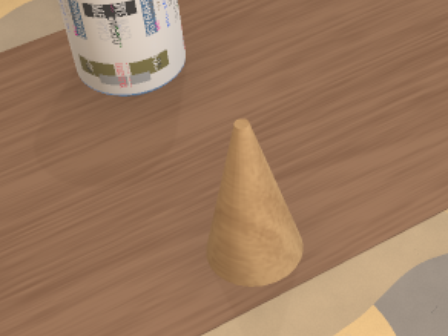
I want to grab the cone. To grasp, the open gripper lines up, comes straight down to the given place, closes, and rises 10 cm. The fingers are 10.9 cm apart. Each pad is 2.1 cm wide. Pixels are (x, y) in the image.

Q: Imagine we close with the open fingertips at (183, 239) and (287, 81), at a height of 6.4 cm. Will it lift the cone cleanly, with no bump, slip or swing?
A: Yes.
